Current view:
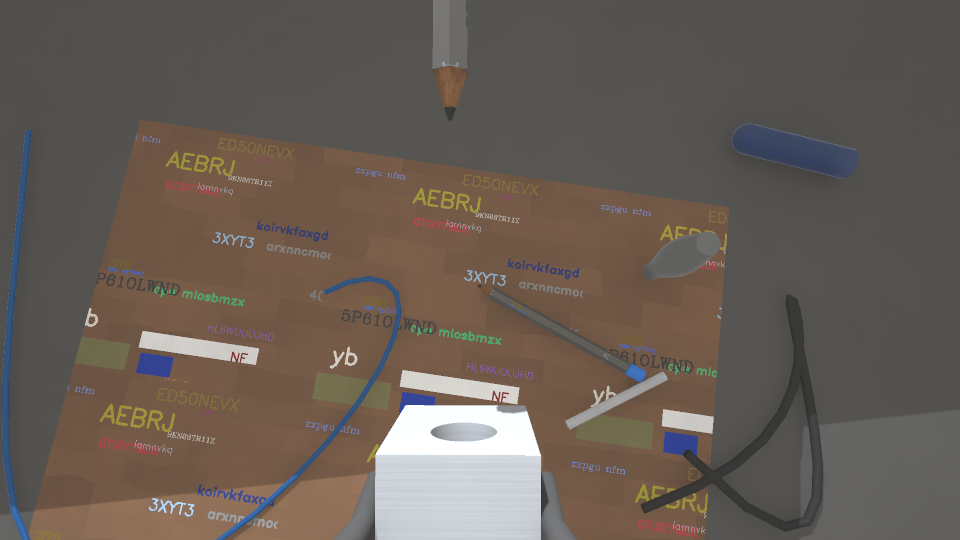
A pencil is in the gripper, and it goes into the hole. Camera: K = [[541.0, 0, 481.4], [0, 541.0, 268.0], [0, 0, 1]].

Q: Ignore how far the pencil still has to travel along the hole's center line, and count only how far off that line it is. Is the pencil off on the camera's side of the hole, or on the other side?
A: the camera's side
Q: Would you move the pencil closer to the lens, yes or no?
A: No
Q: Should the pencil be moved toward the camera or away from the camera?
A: away from the camera
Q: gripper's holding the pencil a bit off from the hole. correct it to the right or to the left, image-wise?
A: to the right
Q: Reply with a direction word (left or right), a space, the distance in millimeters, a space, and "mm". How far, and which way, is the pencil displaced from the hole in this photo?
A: left 3 mm
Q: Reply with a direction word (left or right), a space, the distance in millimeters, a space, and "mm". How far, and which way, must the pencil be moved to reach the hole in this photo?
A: right 3 mm
